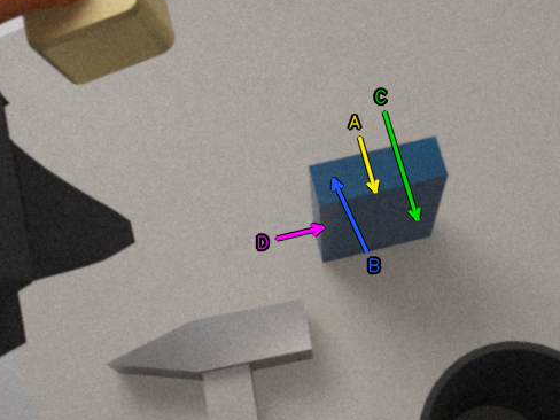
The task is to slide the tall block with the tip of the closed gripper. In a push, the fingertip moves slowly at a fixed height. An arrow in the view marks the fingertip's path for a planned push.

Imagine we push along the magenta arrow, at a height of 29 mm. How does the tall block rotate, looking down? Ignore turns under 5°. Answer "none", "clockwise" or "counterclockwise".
none
